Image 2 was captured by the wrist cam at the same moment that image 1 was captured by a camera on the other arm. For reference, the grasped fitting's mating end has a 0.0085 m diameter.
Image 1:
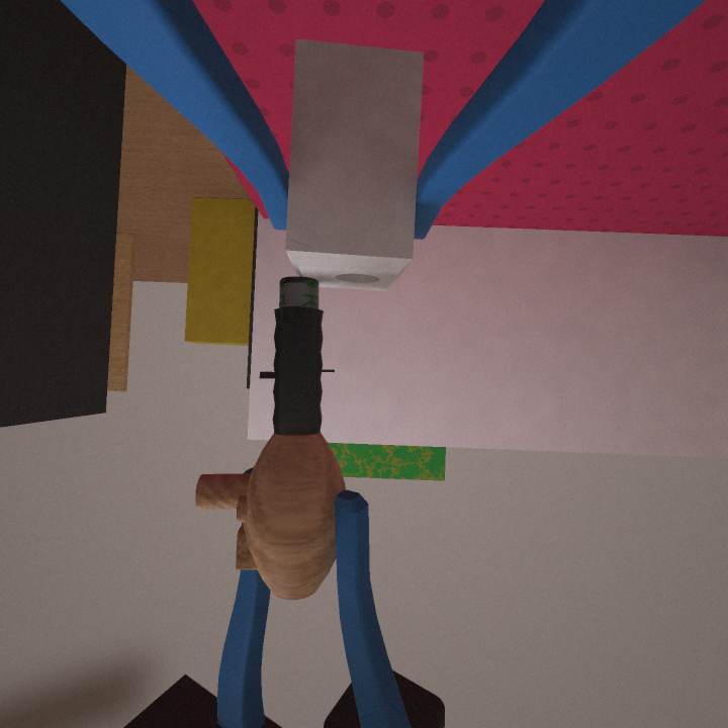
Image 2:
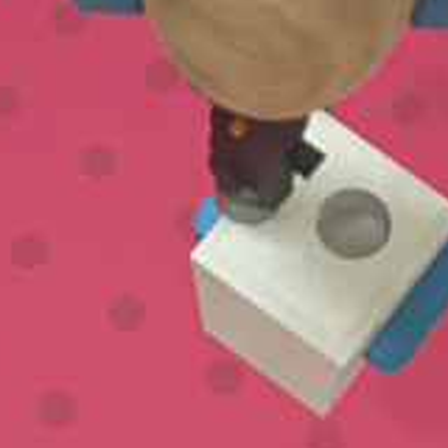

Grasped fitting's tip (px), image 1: [299, 280]

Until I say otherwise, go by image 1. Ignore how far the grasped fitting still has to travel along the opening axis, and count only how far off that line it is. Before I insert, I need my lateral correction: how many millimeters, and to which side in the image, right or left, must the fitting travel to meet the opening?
12 mm, right

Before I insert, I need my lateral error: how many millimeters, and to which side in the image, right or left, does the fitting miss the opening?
12 mm, left
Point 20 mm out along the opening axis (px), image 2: [370, 159]

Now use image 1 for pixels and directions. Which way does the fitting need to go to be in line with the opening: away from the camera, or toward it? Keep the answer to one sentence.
It needs to go toward the camera.

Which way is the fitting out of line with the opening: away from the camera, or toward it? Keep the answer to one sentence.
It is out of line away from the camera.
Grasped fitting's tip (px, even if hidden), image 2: [248, 192]

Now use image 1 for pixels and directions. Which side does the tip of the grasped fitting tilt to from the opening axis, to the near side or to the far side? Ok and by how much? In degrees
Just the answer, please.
2° to the far side

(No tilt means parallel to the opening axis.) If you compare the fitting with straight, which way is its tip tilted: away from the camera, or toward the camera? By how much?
Away from the camera, 2 degrees
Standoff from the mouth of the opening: 0 mm
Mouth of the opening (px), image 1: [357, 278]

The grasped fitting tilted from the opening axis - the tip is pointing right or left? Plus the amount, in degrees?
2° left
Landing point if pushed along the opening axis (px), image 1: [299, 279]
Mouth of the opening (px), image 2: [353, 223]
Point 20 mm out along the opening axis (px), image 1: [352, 374]
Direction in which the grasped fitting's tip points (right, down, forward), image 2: [-0.10, 0.19, 0.98]
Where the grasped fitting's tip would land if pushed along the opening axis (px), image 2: [248, 194]
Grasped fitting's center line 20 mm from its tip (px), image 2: [257, 121]
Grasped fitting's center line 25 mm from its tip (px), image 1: [297, 395]
